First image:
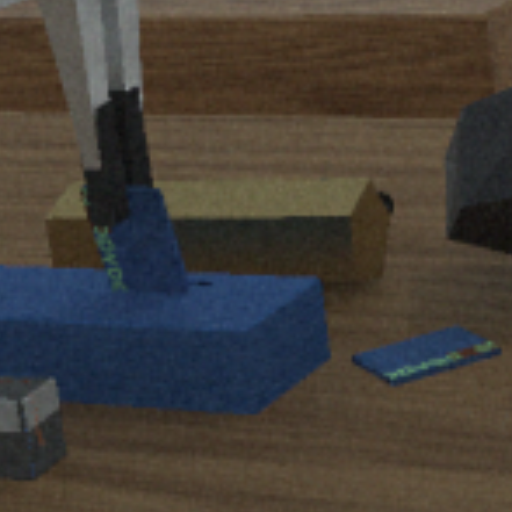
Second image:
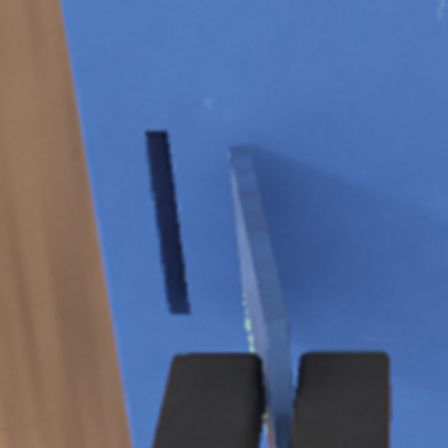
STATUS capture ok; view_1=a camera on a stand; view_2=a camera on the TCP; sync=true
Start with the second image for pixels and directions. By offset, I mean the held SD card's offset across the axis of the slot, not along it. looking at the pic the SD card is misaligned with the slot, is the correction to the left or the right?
to the left
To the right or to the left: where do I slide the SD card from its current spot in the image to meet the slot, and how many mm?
To the left, 9 mm
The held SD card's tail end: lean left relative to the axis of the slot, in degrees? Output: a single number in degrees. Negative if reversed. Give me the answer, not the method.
-14
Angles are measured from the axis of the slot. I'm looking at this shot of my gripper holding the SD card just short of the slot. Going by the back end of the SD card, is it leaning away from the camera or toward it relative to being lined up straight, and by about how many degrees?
Toward the camera, 5°
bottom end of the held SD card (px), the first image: x=151, y=290
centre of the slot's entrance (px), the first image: x=172, y=281
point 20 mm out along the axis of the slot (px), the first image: x=162, y=210
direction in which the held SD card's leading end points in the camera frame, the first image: [0.21, 0.88, 0.43]
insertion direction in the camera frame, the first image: [0.11, 0.97, 0.20]
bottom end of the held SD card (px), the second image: x=247, y=238
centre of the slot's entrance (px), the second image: x=168, y=227
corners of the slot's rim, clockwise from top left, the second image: x=144, y=131, x=167, y=131, x=190, y=316, x=169, y=315
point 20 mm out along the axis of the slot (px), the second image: x=130, y=339
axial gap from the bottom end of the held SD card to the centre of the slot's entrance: 0 mm
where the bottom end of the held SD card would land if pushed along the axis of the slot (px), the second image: x=247, y=236
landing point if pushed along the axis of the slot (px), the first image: x=151, y=292
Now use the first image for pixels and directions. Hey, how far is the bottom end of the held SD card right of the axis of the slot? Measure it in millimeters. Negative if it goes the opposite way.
-6
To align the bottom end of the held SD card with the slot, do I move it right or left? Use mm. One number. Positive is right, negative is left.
6
